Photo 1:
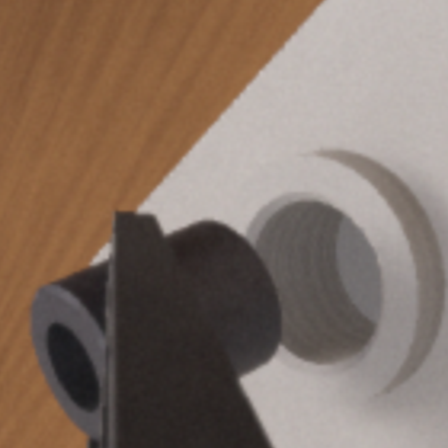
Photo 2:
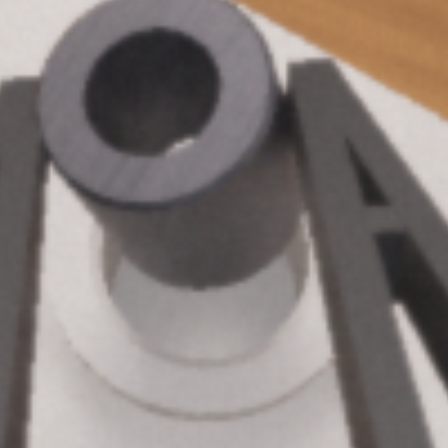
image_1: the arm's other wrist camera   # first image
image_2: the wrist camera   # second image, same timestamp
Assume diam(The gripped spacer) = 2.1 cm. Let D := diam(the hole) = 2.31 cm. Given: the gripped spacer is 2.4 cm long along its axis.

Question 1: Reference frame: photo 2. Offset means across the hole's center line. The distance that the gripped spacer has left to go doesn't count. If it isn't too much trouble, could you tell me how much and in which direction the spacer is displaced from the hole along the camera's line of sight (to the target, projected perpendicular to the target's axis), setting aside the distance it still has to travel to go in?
3.0 mm away from the camera

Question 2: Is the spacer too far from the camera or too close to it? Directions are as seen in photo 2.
Too far from the camera, by 3.0 mm.

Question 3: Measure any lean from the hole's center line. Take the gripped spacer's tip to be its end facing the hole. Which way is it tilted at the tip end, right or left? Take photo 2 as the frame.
right
